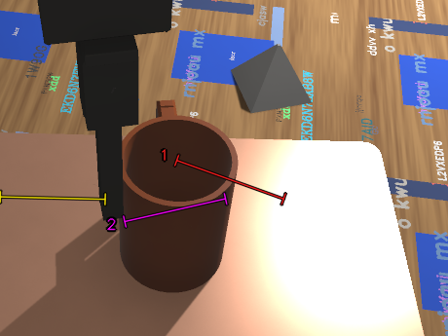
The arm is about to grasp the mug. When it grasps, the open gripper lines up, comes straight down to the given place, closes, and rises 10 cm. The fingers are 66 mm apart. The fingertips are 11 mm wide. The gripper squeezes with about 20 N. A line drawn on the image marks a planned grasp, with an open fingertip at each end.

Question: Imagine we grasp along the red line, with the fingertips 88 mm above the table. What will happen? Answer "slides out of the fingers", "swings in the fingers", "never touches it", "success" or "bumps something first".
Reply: success
